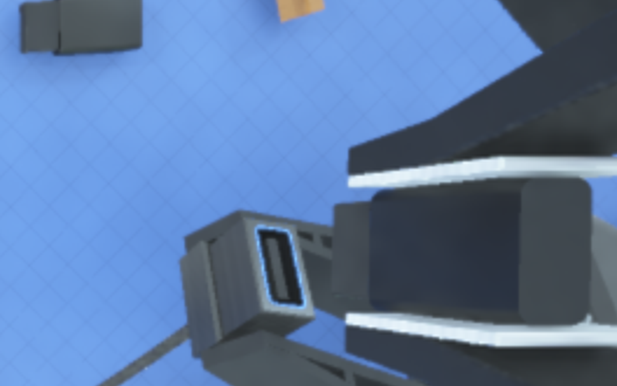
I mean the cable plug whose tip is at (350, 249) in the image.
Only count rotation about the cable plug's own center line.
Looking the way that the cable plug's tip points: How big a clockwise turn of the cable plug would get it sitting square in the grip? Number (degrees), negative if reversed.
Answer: 0
